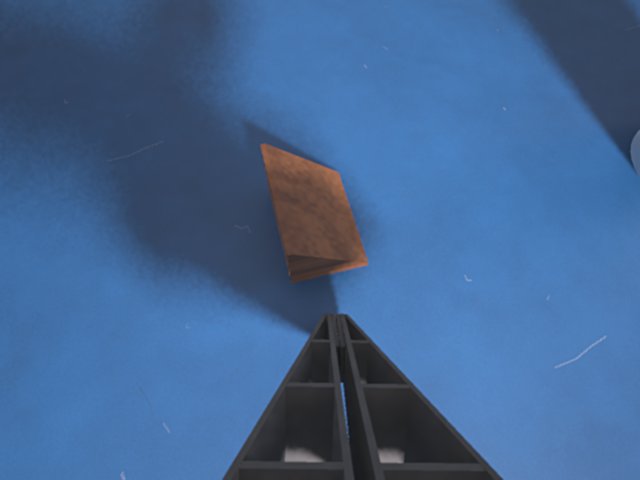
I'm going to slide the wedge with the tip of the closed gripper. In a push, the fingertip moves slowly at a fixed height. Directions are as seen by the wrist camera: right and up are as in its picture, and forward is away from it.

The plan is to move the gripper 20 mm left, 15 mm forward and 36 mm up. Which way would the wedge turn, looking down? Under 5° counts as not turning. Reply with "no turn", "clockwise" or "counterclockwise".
clockwise

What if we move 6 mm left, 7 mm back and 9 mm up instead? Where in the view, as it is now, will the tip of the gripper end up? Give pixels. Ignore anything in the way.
(319, 310)

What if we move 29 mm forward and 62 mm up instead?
(332, 186)
